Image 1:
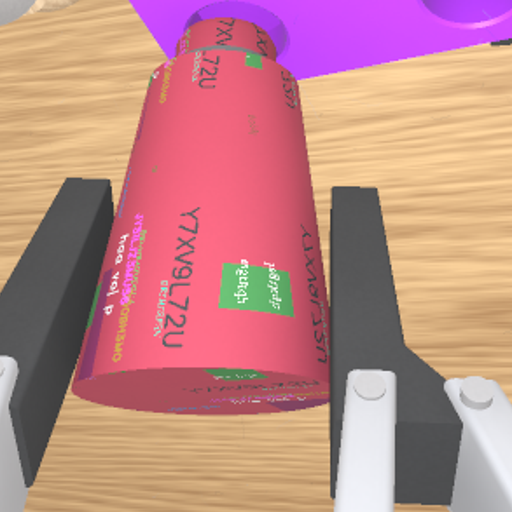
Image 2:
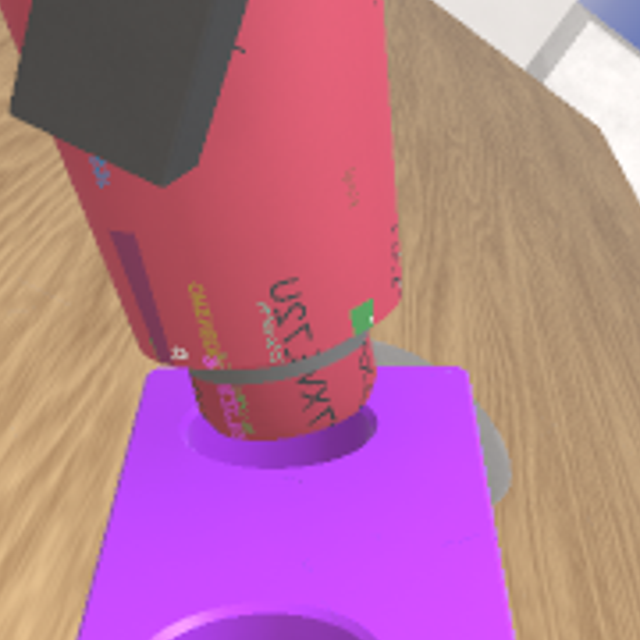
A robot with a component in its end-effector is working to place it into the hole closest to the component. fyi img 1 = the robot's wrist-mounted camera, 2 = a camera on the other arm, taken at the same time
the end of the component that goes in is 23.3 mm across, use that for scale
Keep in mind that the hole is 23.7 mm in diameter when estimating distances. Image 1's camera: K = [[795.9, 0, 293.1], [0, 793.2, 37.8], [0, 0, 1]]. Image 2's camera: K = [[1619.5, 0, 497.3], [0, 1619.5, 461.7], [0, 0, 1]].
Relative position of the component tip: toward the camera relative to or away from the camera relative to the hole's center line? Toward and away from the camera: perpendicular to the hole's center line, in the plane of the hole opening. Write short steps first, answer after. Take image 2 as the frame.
Image 2: tip at (291, 404), hole at (279, 424)
Image 1: tip at (226, 42), hole at (236, 39)
Let g be the gap along the axis, d the offset away from image 2's camera, and s the offset to the right in image 2
s ≈ 1.7 mm
In image 2 it looks 2.5 mm out along the axis: 0.9 g + 0.43 d = 2.5
In image 1 it looks -2.1 mm across the axis (right is positive): -0.87 d - 0.49 s = -2.1
Solving: g = 2.1 mm, d = 1.5 mm
Answer: Away
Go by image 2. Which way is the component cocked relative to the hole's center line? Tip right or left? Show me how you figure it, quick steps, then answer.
Tip at (291, 404)
30 mm back along its center line: (240, 181)
If it were straight, that would be at (284, 179)
The difference has a component of 44.7 px left
At about 8.33 px/mm, that's 44.7 / 8.33 = 5.4 mm
Its tail end leans asin(5.4 / 30) = 10° that way, so its tip points right
Answer: Right
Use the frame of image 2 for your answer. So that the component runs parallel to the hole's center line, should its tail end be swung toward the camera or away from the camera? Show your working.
If it were straight, the component would be seen about 65° from end-on
It's seen about 67° from end-on
Its tail end leans 67 - 65 = 2° away from the camera, so its tip points toward the camera
Answer: Toward
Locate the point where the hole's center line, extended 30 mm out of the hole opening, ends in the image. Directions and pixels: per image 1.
(224, 142)
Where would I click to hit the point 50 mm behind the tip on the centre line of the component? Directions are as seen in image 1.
(215, 251)
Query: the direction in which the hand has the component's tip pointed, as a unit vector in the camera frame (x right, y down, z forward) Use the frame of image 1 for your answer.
[0.00, -0.83, 0.55]
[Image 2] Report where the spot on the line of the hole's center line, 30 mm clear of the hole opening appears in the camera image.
(271, 199)
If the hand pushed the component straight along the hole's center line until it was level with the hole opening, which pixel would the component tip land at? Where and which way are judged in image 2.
(292, 418)
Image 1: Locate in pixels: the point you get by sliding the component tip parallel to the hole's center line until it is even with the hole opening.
(227, 36)
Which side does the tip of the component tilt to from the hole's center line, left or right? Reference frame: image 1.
Left
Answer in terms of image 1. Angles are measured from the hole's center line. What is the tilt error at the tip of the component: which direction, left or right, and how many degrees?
Left, 4°
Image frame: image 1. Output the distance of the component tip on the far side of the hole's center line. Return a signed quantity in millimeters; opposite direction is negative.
-0.7
